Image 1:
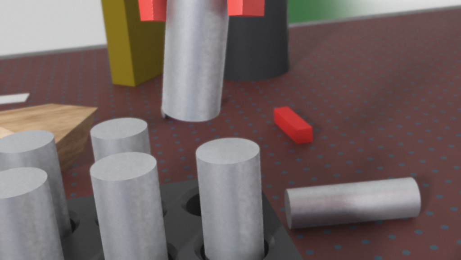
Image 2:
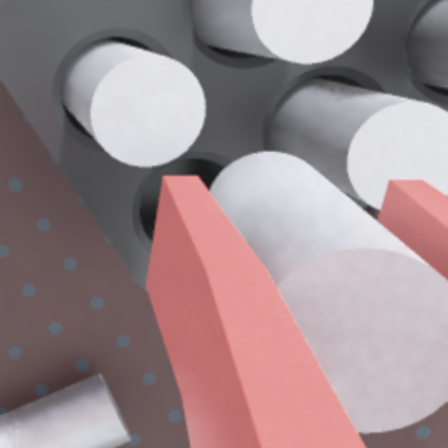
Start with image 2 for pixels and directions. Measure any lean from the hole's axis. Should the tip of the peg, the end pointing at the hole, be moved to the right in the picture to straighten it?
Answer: No
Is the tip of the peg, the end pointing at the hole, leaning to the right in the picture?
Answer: Yes
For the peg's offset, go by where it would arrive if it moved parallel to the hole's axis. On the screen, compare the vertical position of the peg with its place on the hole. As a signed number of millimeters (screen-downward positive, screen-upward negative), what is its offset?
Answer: -10.4 mm
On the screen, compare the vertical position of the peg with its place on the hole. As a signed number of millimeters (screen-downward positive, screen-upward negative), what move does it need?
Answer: +10.4 mm
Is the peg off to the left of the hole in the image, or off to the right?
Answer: It's off to the right.
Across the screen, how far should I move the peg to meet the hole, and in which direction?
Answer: 1.3 mm to the left
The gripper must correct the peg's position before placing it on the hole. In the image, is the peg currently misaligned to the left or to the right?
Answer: To the right
